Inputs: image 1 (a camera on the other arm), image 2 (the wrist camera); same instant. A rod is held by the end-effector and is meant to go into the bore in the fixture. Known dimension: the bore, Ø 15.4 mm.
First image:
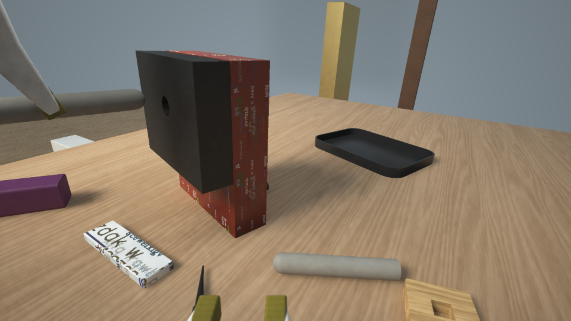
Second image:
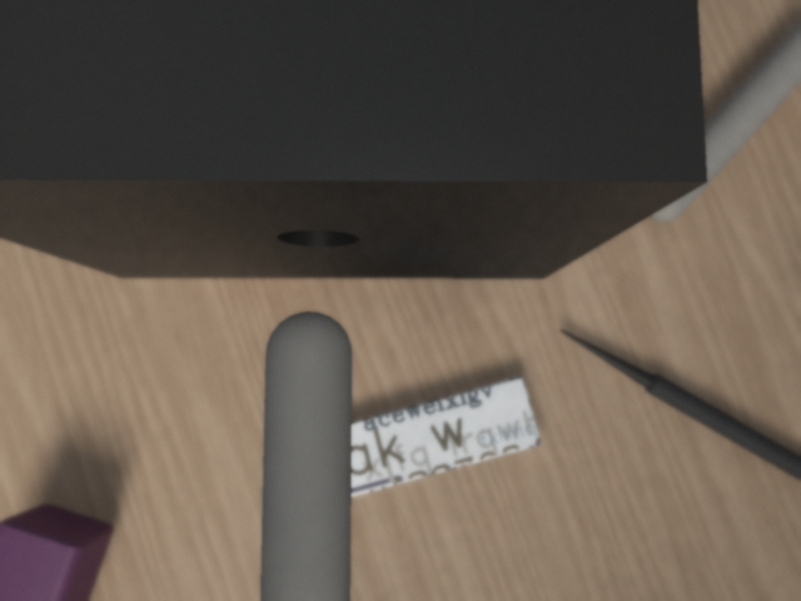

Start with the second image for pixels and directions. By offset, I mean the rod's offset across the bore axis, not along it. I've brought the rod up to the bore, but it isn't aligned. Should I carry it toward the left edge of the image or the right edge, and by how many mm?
The right edge, 1.4 mm
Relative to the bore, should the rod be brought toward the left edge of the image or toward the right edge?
It should be brought toward the right edge.
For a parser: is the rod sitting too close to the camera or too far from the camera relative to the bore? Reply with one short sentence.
It is too close to the camera.
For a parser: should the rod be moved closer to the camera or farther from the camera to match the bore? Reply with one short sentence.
It should be moved farther from the camera.
